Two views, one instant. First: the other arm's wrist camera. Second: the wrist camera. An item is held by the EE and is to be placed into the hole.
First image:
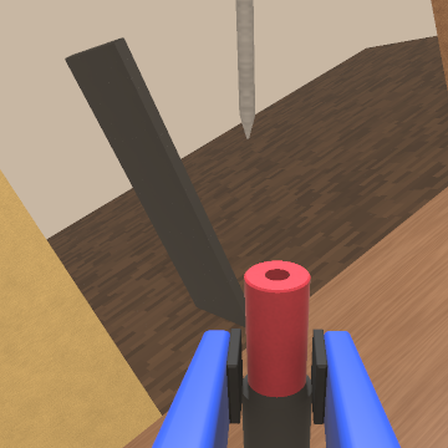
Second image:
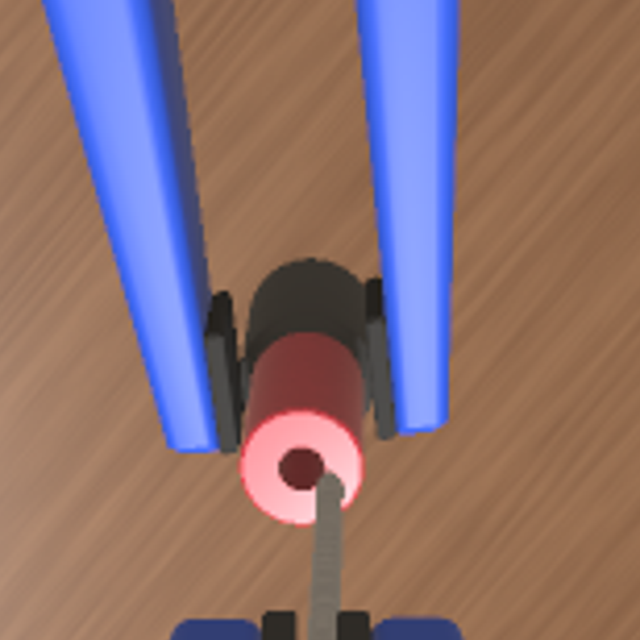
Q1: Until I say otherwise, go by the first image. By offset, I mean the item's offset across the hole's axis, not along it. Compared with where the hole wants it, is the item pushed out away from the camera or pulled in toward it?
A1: Pulled in
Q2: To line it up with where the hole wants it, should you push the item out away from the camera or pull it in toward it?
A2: Push out
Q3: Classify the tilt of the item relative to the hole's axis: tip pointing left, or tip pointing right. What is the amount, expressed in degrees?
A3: Left, 0.1°
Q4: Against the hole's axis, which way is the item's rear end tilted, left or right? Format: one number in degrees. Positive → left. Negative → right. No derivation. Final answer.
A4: -0.1
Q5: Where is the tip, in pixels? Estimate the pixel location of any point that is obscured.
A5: (247, 138)
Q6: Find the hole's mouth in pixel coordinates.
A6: (277, 274)
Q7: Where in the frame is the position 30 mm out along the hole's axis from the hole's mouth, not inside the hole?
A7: (277, 114)
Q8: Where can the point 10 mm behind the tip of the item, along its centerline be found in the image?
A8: (246, 66)
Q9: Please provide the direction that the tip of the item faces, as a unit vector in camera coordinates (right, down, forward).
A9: [-0.01, 0.81, 0.59]
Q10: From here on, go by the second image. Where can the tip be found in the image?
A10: (331, 472)
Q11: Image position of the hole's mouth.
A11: (301, 468)
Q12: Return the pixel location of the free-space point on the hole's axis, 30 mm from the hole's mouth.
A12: (293, 591)
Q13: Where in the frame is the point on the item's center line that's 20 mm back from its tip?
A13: (327, 561)
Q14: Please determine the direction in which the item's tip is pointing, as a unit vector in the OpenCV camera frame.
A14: [-0.01, -0.46, 0.89]
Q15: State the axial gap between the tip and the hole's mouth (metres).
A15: 0.029 m
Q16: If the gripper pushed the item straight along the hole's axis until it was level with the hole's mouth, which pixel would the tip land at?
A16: (334, 366)
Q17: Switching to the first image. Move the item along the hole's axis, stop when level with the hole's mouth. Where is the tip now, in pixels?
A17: (252, 302)
